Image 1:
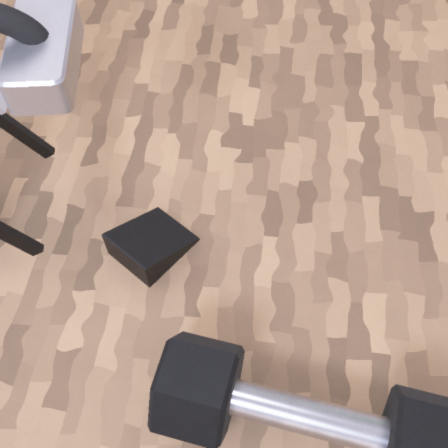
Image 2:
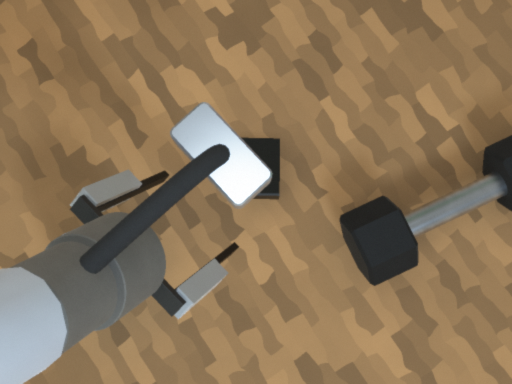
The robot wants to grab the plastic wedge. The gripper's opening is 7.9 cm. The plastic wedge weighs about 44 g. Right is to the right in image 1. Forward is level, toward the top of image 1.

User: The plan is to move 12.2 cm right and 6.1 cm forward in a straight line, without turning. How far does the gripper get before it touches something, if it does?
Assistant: All the way
